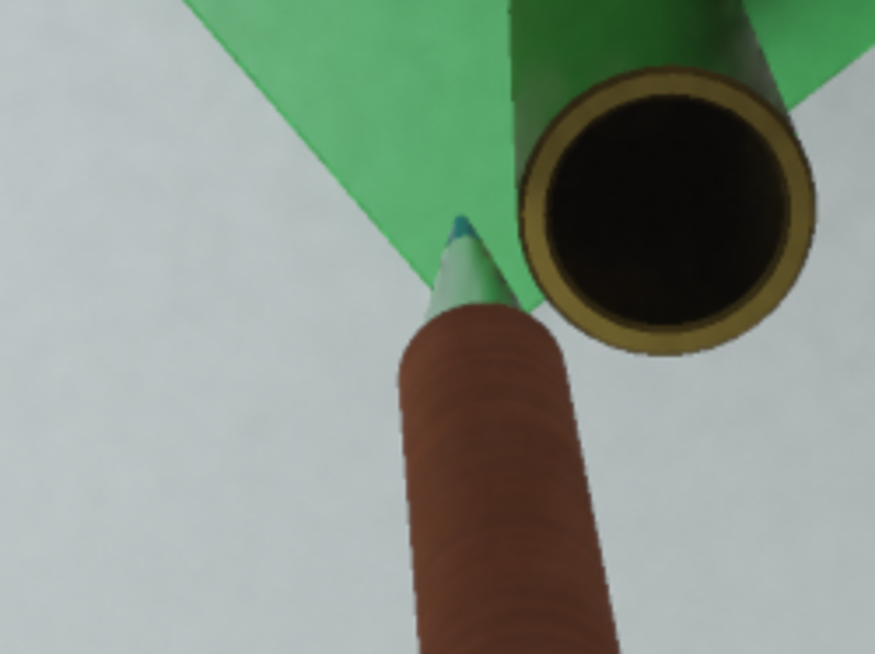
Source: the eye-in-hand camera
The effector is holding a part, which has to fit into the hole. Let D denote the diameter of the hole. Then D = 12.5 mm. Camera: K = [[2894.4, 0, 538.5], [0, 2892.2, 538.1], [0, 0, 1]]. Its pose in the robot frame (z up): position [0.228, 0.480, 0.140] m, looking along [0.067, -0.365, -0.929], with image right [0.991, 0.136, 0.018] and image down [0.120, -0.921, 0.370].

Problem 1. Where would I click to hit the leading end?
(461, 222)
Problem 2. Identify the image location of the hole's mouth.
(667, 215)
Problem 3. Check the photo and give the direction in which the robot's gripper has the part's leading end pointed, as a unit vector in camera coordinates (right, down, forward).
[-0.08, -0.50, 0.86]
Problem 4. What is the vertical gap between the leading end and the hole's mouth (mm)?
2.8 mm
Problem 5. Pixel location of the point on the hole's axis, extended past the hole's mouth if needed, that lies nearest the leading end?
(670, 230)
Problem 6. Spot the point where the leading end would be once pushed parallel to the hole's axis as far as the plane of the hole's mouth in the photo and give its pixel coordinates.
(461, 207)
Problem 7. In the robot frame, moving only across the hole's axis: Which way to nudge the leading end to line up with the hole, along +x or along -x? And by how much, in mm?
+x, 10.9 mm
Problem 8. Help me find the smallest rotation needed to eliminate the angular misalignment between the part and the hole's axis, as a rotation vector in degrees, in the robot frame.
[-8, -4, 0]
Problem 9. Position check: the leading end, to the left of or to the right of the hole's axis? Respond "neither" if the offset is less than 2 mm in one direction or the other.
left
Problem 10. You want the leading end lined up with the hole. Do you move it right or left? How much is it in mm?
right, 10.9 mm
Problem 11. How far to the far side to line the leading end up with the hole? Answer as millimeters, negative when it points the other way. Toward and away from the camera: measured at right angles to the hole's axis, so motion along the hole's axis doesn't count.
1.6
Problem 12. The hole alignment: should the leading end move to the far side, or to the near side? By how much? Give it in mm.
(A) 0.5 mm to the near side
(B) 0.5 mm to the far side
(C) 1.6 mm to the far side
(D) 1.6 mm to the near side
C
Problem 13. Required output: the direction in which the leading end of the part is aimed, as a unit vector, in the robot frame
[-0.08, 0.13, -0.99]
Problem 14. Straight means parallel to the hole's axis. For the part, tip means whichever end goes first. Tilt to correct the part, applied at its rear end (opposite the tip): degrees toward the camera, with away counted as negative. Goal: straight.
8°
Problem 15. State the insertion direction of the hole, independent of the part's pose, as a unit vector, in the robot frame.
[0.00, 0.00, -1.00]
